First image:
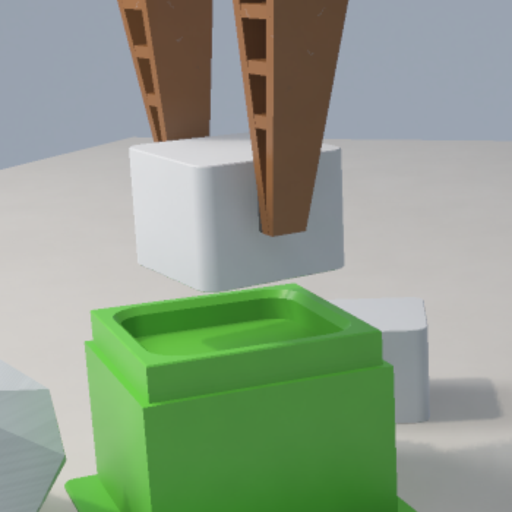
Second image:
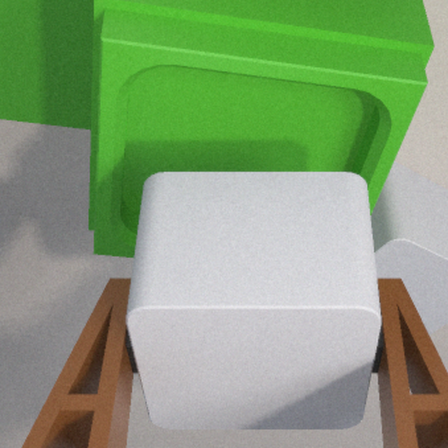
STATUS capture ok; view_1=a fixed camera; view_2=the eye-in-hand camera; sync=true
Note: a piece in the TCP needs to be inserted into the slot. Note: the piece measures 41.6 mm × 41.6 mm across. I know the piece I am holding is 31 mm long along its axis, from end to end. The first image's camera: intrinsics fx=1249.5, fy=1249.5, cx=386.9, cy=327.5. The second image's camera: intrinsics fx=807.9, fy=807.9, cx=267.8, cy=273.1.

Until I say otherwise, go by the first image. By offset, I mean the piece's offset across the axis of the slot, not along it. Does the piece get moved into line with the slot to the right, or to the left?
left
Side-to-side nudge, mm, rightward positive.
-3.7 mm
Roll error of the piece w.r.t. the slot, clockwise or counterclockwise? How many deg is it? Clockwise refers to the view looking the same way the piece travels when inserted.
11 deg counterclockwise
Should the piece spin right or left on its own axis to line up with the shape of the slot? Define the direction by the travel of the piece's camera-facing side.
Left
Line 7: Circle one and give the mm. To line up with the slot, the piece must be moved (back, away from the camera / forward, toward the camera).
Forward, toward the camera, 4.8 mm
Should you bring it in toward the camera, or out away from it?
In toward the camera
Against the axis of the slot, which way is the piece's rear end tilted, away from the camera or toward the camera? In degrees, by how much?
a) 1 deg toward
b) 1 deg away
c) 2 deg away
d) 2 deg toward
d
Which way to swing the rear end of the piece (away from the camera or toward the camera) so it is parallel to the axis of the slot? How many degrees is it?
2 deg away
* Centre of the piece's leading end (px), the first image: x=240, y=264
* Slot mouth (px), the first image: x=229, y=319
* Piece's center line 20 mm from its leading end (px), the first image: x=236, y=188
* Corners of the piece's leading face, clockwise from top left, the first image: x=132, y=262, x=268, y=239, x=351, y=267, x=207, y=295
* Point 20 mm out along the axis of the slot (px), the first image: x=224, y=243
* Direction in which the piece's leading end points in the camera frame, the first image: [0.02, 0.96, 0.30]
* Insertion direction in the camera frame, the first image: [0.03, 0.96, 0.27]
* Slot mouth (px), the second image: x=242, y=178
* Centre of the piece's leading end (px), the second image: x=256, y=244
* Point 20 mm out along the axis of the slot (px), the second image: x=244, y=253
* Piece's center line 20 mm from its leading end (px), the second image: x=255, y=326
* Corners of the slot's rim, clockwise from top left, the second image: x=129, y=67, x=392, y=102, x=328, y=263, x=117, y=242
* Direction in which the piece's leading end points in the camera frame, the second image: [0.00, -0.78, 0.62]
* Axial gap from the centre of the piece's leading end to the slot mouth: 13.3 mm
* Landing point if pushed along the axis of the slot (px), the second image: x=255, y=196
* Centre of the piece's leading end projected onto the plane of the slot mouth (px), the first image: x=243, y=313
